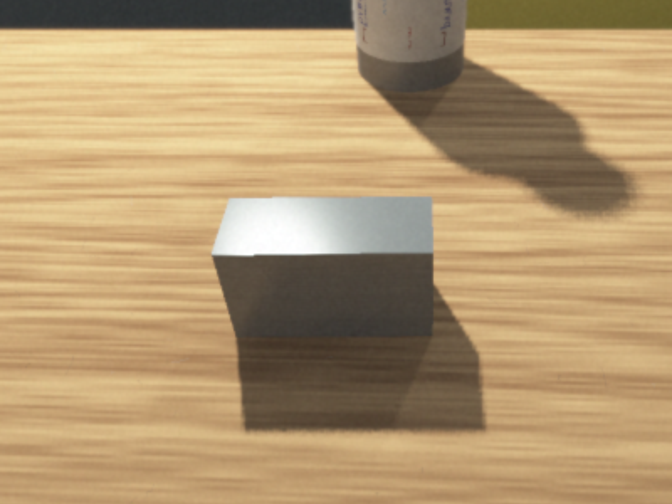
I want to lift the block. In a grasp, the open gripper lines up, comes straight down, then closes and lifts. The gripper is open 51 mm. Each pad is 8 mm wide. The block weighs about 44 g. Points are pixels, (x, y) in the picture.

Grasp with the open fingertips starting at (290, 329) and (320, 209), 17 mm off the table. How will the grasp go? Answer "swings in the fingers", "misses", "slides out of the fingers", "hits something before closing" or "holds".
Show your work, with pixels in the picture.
Way in: clear.
The fingers overlap it by 17 mm from their tips.
Width at the pads: 23 mm
Once gripped, the pads press on it head-on.
Weight: about 44 g
Center of mass: (332, 267), 8 mm horizontally from the middle of where it's gripped
The pads can hold that.
Answer: holds
